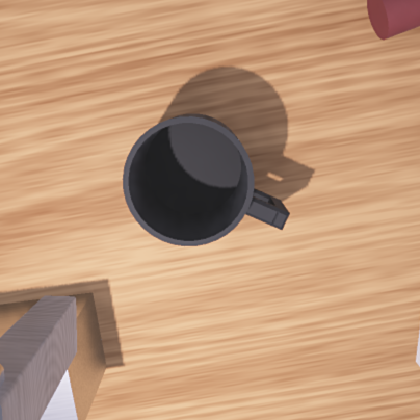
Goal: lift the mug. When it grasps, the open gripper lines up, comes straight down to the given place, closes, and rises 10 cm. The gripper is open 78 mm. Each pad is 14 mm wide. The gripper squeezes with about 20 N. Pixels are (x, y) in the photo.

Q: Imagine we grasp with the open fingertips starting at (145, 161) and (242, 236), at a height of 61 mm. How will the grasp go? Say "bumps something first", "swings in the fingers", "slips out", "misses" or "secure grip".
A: bumps something first
